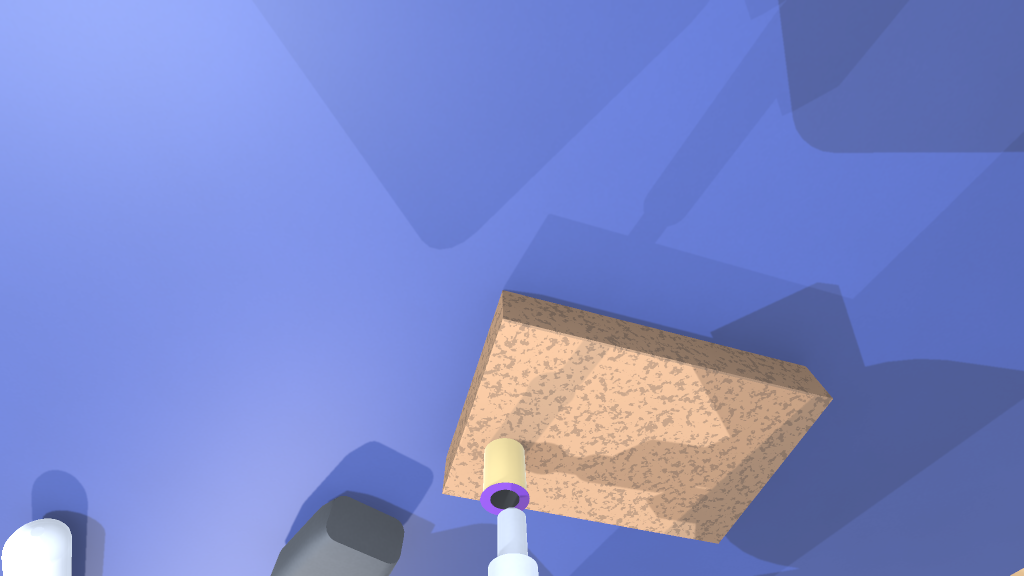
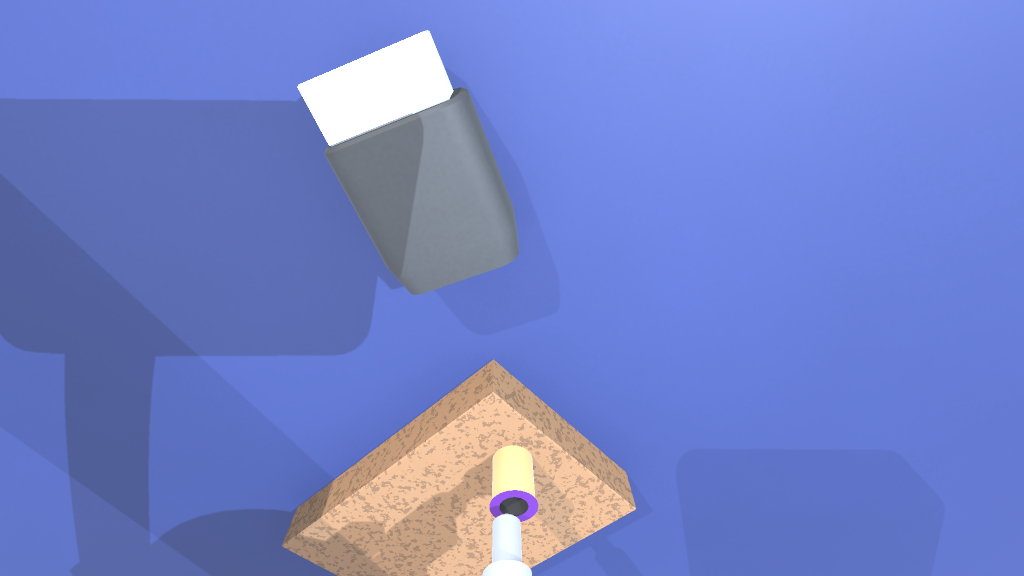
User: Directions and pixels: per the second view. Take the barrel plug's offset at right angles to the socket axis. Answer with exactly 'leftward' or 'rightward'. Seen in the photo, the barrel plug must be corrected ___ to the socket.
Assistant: rightward
